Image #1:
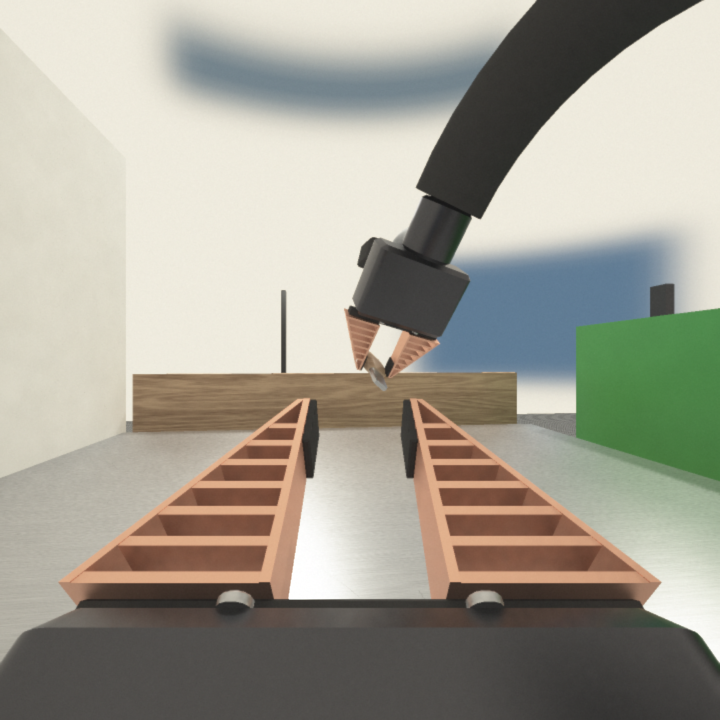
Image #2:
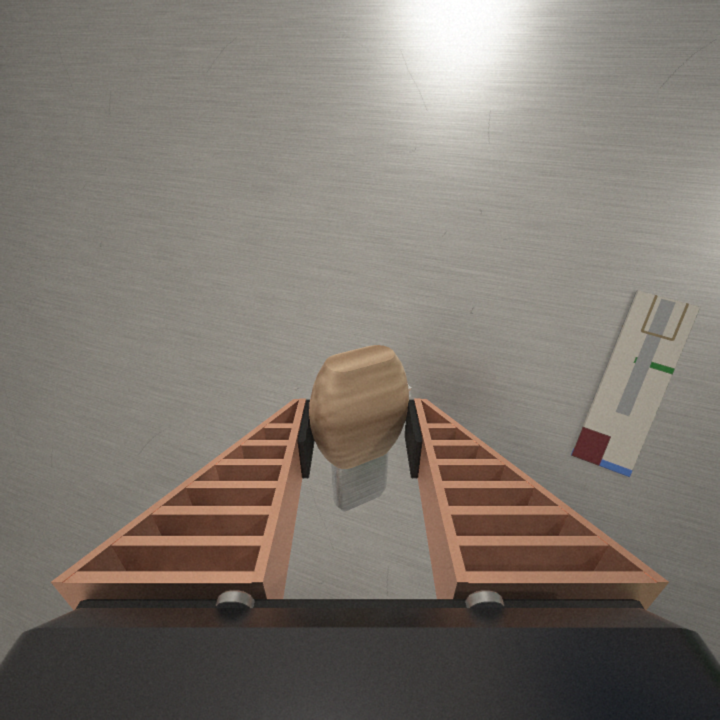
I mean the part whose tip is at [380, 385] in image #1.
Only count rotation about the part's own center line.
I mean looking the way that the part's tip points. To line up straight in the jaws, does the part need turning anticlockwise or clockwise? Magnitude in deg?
clockwise, 27°
